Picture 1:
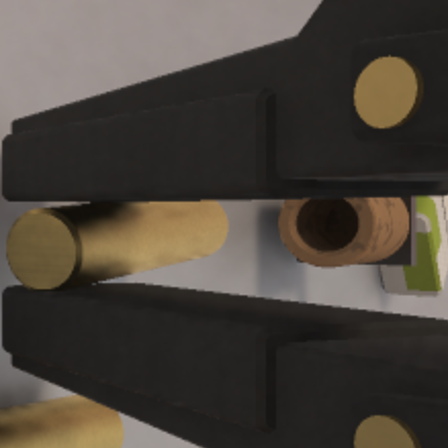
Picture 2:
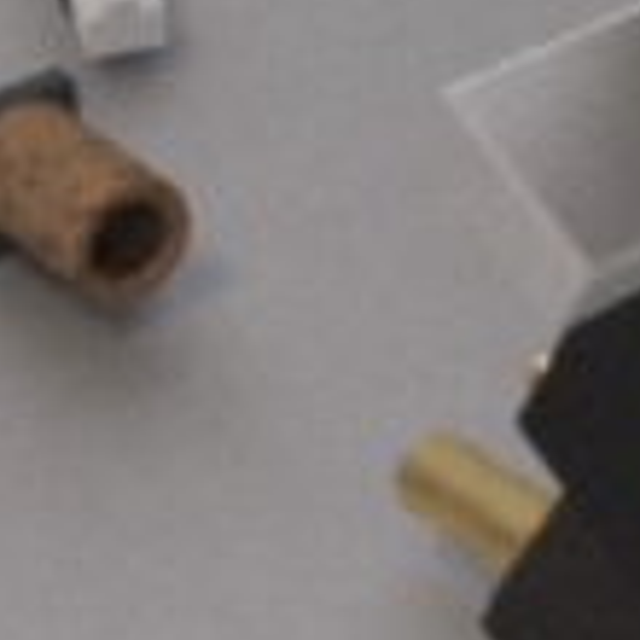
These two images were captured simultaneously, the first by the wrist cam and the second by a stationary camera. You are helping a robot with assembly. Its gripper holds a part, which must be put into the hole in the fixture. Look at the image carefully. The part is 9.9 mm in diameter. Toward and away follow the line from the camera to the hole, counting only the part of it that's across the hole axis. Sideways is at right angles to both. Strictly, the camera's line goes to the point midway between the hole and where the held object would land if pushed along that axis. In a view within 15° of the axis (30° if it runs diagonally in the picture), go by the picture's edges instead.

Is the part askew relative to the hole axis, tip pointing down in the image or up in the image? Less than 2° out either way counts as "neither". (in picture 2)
Down
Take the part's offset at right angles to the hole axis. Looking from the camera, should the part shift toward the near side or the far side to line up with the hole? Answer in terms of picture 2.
Near side
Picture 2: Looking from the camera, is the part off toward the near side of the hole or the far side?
Far side
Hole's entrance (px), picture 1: x=325, y=223
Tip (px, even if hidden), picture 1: x=195, y=225
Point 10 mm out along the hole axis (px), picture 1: x=308, y=223
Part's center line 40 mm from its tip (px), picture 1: x=64, y=247
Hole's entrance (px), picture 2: x=133, y=243
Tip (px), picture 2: x=424, y=467
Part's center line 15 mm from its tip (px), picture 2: x=518, y=526
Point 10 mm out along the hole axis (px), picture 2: x=180, y=277
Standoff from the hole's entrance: 56.8 mm
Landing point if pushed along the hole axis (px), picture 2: x=134, y=254
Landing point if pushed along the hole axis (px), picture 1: x=315, y=222
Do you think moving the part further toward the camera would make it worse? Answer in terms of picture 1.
No
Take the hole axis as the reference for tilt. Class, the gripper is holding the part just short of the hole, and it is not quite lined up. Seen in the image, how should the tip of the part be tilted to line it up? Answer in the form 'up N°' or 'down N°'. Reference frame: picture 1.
down 3.3°
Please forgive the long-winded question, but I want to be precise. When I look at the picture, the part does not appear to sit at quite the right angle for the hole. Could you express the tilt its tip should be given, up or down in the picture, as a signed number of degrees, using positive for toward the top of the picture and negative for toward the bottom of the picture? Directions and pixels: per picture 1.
-3.3°
